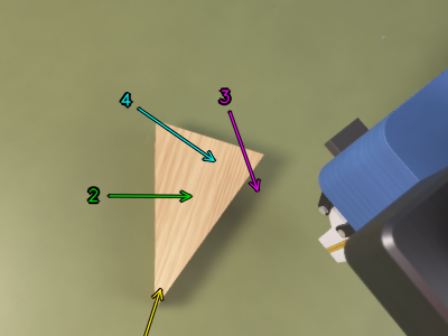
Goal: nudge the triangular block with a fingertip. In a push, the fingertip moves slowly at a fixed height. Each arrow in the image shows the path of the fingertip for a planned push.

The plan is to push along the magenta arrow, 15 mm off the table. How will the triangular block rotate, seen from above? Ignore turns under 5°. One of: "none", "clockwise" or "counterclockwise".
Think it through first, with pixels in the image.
The push goes from (229, 111) to (257, 190).
In the image, it goes mostly down.
The center of mass is at (190, 196).
The push's line passes right of the center of mass.
Pushing down, right of the center of mass, turns it clockwise.
Answer: clockwise
